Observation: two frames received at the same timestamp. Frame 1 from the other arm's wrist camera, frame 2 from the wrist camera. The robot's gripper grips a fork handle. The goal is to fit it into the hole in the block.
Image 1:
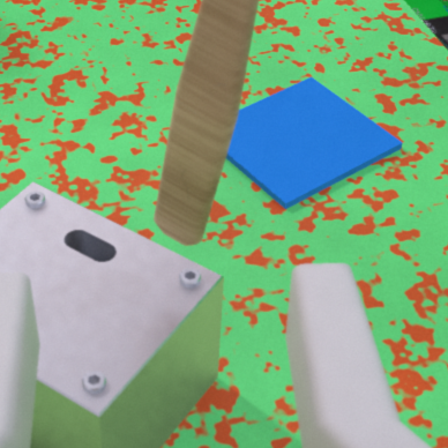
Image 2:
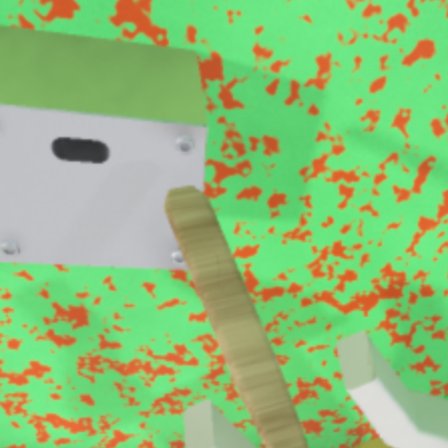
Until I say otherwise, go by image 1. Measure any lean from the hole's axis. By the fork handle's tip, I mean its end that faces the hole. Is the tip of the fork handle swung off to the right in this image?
No.

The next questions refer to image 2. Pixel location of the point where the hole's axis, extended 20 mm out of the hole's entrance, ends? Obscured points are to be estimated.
[80, 200]

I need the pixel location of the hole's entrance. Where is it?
[80, 150]

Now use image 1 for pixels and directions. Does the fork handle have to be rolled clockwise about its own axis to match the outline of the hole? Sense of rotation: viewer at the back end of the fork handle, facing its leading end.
Yes

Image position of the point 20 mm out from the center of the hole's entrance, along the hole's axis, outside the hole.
[85, 181]

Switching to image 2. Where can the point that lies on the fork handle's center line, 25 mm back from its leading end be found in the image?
[216, 275]

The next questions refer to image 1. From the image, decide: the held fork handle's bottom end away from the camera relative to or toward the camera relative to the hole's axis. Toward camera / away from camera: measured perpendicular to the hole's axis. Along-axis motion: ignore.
Toward

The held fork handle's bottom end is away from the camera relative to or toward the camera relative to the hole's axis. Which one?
Toward

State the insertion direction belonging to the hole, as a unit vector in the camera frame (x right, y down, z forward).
[0.00, 0.72, 0.69]

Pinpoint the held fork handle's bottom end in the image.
[176, 235]

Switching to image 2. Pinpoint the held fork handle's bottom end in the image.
[180, 190]

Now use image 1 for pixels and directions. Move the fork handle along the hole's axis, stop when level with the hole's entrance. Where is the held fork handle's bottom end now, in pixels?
[175, 284]

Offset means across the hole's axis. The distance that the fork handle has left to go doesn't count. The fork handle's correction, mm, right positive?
-19.1 mm

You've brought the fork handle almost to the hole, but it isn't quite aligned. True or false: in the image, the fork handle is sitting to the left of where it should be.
False

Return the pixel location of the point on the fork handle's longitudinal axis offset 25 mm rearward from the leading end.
[189, 179]

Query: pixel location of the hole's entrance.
[90, 245]

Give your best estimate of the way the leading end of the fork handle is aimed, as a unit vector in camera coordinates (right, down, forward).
[-0.09, 0.44, 0.89]

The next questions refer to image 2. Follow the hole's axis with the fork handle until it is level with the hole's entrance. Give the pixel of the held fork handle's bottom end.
[176, 153]

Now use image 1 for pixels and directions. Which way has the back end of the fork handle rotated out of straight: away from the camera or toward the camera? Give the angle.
Toward the camera, 20.4°

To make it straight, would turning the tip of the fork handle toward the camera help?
Yes

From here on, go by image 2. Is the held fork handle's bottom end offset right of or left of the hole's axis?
Right

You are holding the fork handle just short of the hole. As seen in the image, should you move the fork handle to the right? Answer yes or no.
No
